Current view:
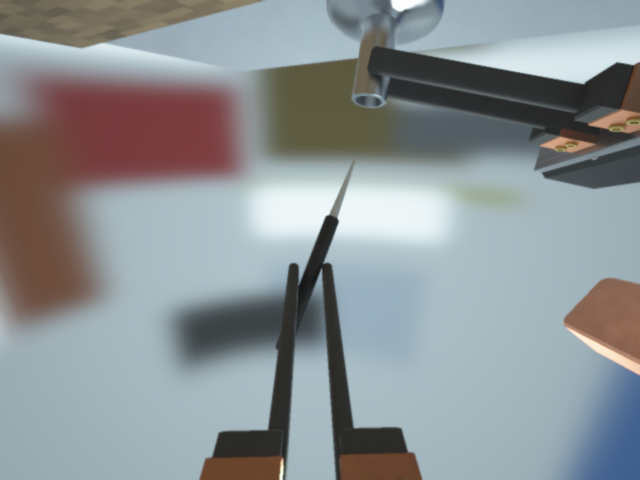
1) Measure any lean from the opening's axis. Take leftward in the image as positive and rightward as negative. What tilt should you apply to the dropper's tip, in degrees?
11°
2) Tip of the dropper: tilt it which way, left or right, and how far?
11° to the left
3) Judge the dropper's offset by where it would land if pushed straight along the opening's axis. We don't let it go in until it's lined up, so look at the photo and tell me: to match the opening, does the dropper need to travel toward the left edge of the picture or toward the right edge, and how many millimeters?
Toward the right edge, 1.8 mm
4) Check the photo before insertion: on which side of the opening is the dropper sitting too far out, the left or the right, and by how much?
The left, 1.8 mm
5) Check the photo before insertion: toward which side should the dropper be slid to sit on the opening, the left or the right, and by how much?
The right, 1.8 mm
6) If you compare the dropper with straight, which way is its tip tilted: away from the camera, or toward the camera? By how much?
Away from the camera, 10 degrees
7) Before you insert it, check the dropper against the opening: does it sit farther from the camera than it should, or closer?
Farther
